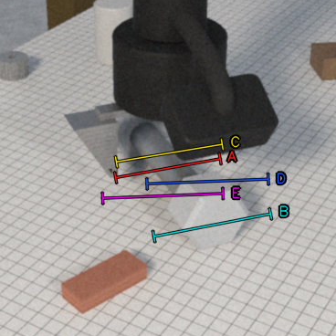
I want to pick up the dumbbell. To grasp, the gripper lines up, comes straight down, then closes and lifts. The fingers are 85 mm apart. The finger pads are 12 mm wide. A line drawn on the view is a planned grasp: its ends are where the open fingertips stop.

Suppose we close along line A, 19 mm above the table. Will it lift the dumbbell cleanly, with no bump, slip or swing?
Yes
